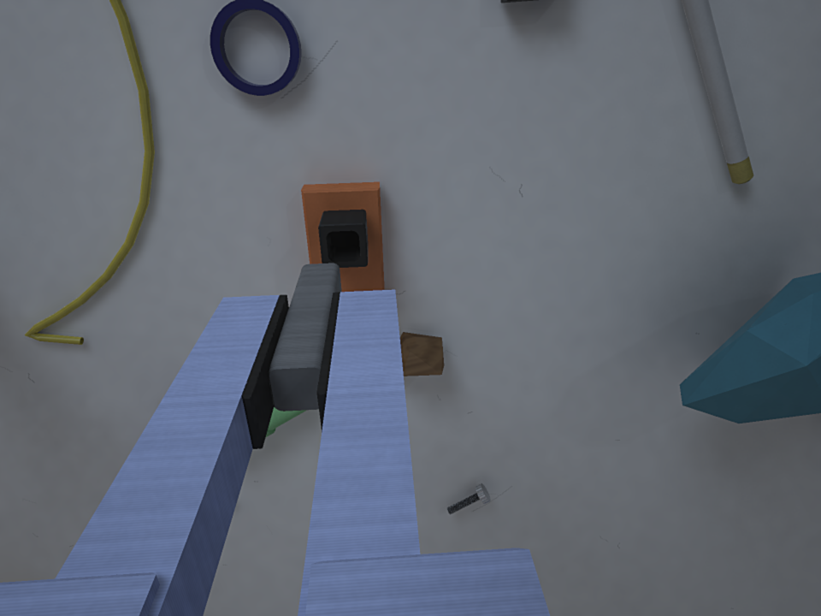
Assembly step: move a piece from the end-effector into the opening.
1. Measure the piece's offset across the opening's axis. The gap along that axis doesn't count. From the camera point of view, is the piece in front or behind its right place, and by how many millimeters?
In front, 6.0 mm
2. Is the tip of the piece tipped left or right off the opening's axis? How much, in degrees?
0 degrees
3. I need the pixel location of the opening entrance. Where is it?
(343, 246)
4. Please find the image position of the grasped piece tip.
(322, 280)
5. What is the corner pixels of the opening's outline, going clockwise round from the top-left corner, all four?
(325, 231), (358, 230), (360, 261), (328, 262)
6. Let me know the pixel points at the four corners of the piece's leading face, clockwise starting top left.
(300, 263), (339, 262), (342, 296), (305, 298)
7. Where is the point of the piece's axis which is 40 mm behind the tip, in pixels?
(303, 366)
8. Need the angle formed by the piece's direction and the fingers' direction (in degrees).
0 degrees
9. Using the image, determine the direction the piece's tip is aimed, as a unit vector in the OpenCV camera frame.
[-0.06, -0.45, 0.89]
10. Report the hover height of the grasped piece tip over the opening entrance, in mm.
43.6 mm
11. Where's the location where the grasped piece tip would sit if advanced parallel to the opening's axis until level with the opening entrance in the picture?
(333, 227)
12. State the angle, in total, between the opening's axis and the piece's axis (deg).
0 degrees
